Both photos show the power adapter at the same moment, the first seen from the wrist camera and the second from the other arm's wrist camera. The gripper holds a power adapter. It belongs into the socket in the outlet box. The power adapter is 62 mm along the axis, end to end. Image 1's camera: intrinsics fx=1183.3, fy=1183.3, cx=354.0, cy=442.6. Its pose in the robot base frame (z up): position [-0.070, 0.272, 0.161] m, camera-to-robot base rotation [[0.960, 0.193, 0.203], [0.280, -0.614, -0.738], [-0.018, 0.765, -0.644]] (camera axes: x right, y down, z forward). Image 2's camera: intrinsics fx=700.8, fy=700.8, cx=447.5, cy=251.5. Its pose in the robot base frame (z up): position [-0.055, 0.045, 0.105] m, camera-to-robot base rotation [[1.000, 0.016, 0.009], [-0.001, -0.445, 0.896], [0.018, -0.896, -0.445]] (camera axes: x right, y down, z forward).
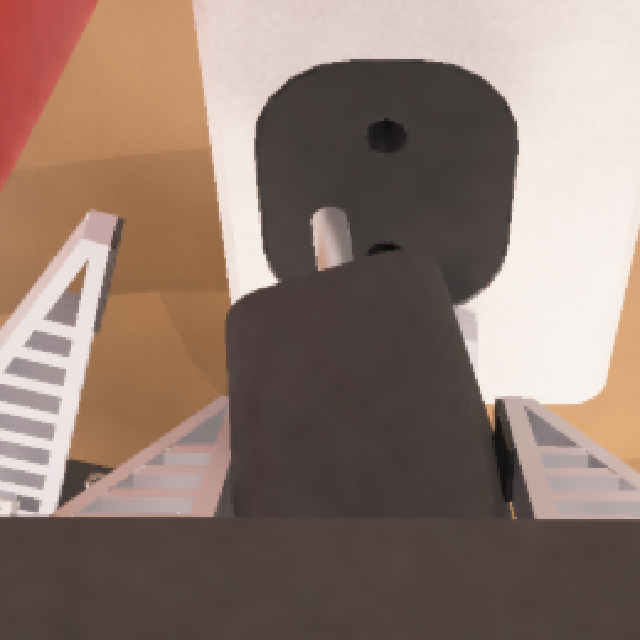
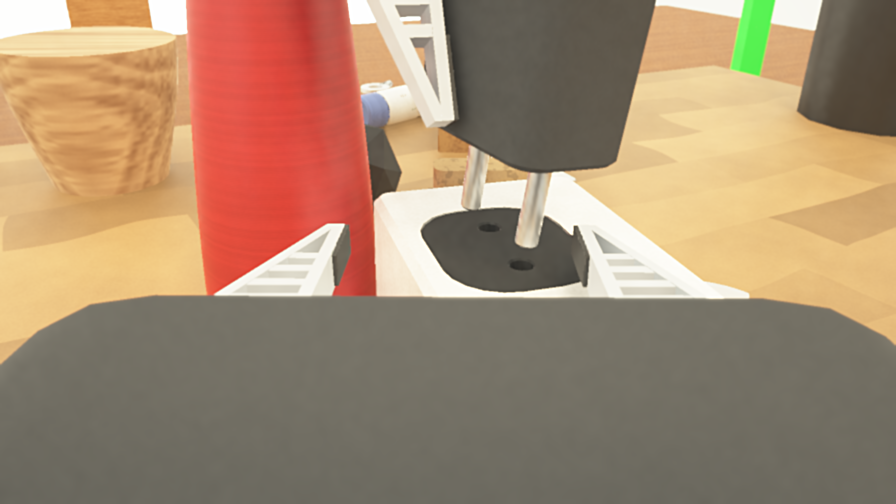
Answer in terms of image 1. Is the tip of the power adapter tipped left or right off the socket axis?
Left

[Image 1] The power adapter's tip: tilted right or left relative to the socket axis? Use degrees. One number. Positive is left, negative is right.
7

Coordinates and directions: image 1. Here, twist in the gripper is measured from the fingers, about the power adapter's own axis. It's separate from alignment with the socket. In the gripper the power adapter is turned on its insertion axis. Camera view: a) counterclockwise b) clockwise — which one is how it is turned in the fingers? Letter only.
a

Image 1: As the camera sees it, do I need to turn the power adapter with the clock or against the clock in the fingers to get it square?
with

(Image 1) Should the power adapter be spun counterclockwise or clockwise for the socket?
Clockwise

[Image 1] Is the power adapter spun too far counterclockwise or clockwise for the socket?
Counterclockwise

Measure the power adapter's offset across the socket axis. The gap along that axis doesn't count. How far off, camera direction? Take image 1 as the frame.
6 mm too far from the camera.

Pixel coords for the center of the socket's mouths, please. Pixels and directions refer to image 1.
(385, 201)

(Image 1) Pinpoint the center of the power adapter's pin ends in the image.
(351, 272)

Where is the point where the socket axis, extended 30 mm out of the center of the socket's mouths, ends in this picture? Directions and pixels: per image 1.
(385, 371)

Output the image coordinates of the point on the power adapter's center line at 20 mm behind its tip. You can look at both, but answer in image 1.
(368, 388)

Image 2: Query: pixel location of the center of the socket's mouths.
(504, 244)

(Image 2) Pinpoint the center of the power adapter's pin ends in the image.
(496, 225)

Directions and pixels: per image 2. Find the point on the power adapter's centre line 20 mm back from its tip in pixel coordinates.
(513, 129)

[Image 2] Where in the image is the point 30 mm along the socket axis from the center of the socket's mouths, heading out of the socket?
(512, 106)

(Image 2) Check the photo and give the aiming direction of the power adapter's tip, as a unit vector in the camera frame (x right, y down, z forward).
[-0.14, 0.90, 0.42]

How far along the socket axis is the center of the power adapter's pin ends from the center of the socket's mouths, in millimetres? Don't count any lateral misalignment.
7 mm

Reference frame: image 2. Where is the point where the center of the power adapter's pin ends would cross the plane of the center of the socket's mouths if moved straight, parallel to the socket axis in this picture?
(494, 258)

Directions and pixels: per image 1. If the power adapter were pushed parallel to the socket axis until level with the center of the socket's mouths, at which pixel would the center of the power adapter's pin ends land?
(352, 234)
